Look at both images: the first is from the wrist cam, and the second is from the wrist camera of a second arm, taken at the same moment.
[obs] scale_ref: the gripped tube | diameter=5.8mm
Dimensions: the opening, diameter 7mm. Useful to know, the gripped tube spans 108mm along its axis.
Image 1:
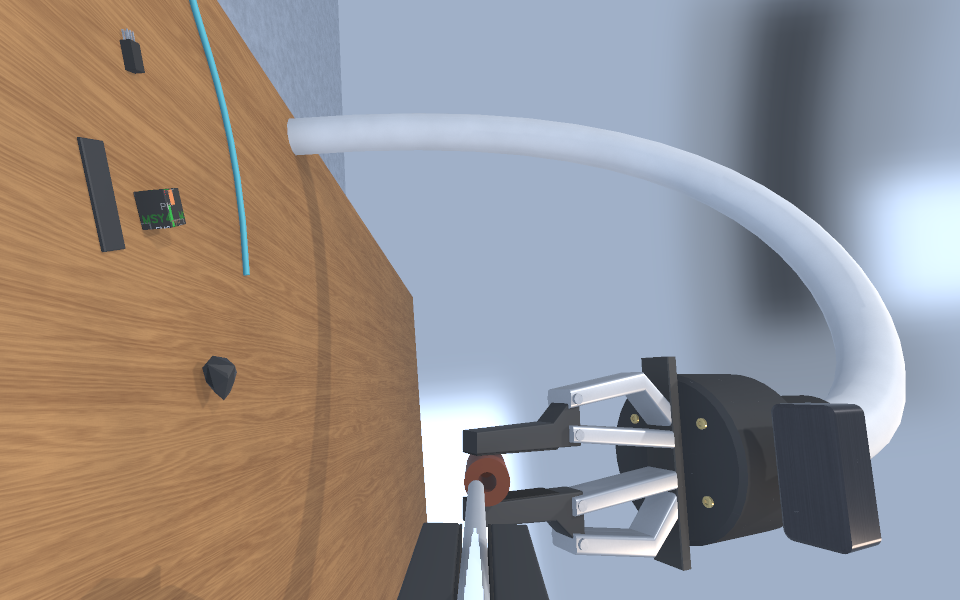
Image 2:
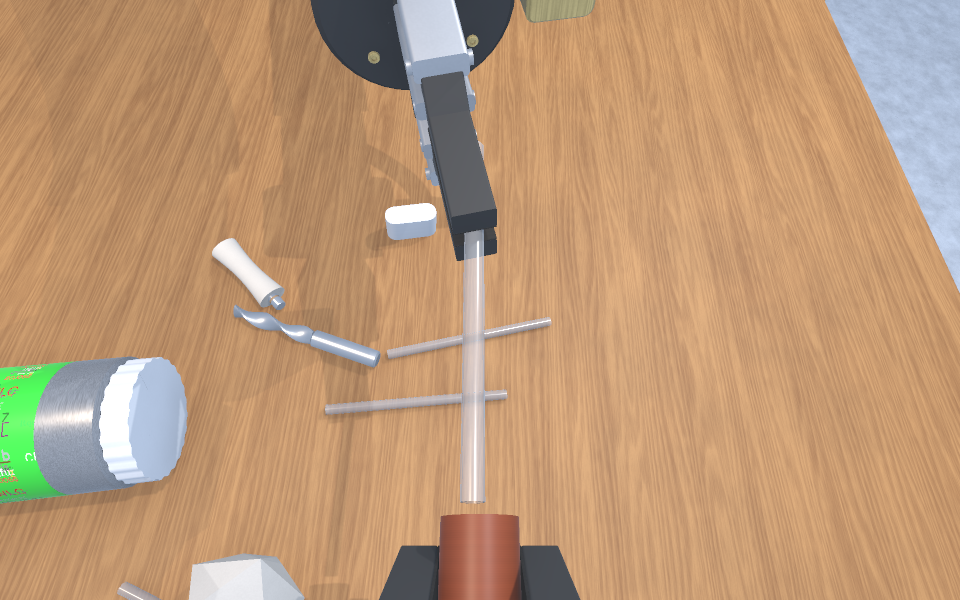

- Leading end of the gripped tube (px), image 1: [475, 488]
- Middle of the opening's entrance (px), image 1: [487, 482]
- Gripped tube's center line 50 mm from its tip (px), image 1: [475, 526]
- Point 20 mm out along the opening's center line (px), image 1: [488, 493]
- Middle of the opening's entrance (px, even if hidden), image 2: [479, 517]
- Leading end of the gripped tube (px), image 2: [472, 502]
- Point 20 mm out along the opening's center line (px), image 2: [479, 424]
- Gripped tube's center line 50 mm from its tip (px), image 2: [473, 305]
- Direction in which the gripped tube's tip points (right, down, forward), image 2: [0.00, 0.89, -0.46]
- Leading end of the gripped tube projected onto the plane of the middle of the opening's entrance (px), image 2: [472, 518]
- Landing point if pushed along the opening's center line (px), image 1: [476, 486]
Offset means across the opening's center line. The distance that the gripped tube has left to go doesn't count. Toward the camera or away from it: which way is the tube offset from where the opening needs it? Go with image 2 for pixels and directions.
Away
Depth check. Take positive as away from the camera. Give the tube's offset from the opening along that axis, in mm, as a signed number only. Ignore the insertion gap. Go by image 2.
+4
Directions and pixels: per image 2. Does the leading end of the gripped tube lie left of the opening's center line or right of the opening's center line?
Left
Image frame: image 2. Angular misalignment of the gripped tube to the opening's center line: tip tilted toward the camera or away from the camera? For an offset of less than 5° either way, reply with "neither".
neither
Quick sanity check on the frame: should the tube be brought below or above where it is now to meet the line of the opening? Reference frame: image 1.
Above
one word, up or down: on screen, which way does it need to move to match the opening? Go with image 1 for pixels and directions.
up
